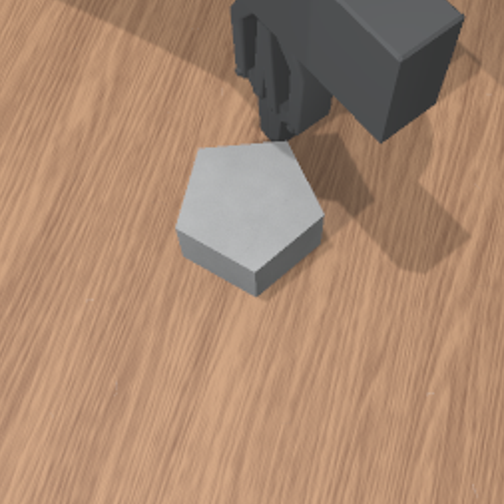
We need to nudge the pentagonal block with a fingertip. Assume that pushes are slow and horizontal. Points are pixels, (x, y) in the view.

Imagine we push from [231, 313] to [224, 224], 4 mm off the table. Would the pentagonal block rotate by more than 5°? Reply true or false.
true
